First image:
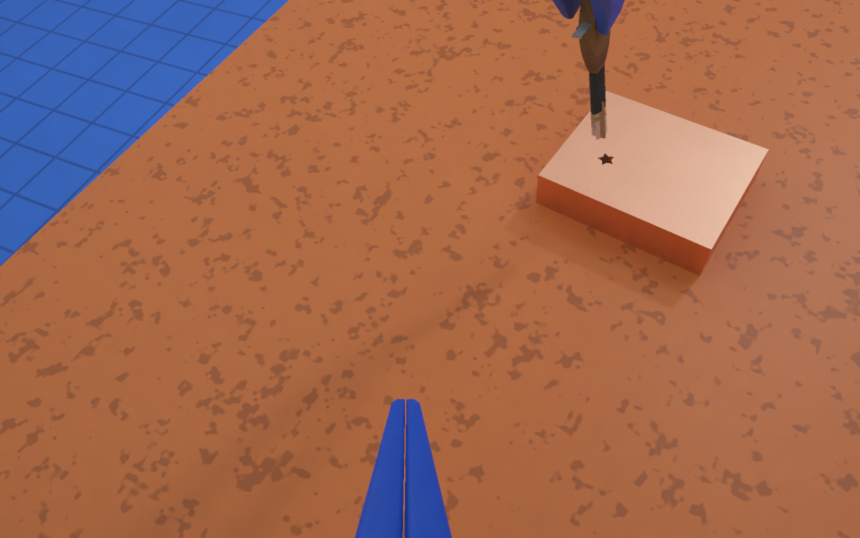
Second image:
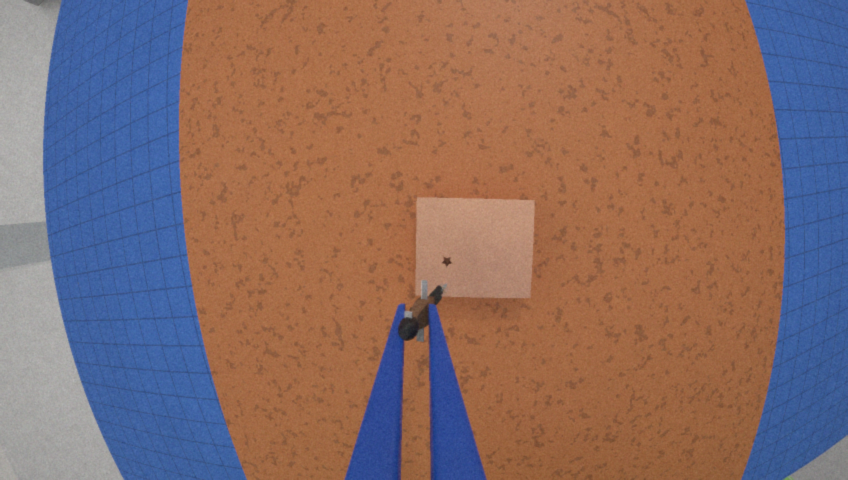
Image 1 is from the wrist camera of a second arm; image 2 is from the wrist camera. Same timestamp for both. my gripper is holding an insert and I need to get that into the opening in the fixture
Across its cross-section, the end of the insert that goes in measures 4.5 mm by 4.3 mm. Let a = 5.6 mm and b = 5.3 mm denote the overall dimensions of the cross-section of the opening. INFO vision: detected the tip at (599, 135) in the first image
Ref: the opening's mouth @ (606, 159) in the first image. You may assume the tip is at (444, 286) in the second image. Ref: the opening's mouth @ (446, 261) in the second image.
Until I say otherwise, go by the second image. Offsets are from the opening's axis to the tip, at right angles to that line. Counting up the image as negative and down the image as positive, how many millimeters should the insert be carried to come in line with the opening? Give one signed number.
-9.0 mm
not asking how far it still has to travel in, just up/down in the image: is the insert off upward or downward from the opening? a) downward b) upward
a
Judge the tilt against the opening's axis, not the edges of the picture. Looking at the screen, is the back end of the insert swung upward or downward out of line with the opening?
downward
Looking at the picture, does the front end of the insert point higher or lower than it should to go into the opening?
higher
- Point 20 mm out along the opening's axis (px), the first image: (615, 111)
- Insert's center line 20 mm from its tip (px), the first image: (597, 80)
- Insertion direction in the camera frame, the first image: [0.06, 0.60, 0.80]
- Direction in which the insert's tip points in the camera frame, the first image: [0.22, 0.63, 0.74]
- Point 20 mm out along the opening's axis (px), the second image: (445, 268)
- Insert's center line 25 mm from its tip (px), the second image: (430, 302)
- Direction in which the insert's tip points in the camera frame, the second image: [0.25, -0.11, 0.96]
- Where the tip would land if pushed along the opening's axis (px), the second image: (445, 279)
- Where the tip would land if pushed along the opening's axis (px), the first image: (592, 175)
